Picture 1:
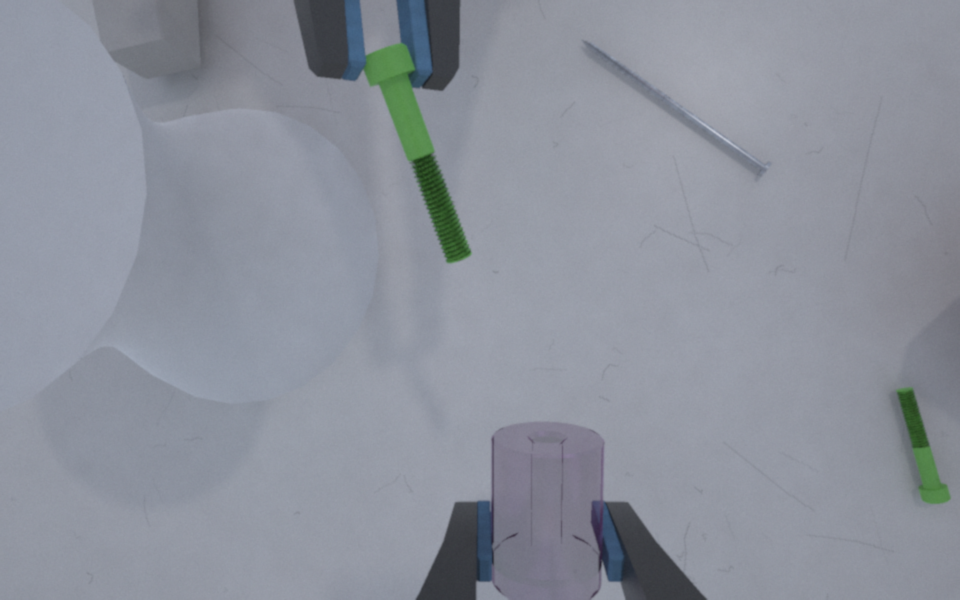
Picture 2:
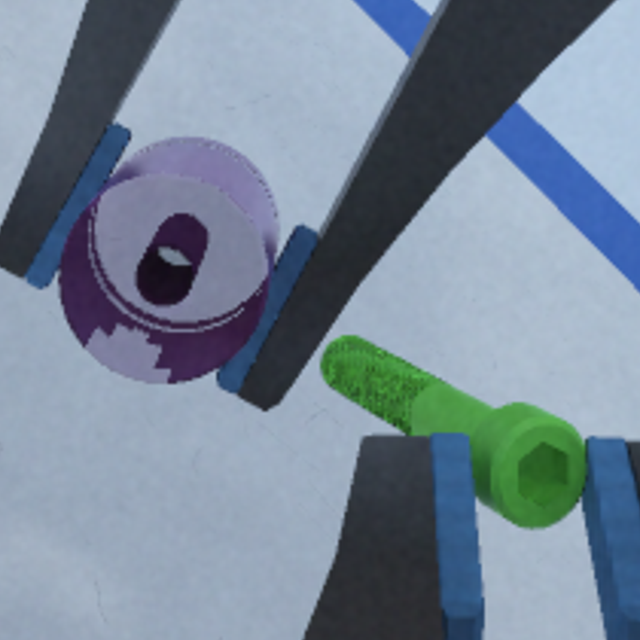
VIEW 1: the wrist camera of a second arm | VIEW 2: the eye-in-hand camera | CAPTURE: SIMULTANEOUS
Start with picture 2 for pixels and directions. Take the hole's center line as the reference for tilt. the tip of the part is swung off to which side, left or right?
left
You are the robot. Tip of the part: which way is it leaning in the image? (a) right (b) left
b
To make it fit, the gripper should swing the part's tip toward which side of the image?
Right
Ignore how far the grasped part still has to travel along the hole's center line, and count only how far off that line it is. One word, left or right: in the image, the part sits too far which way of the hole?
right
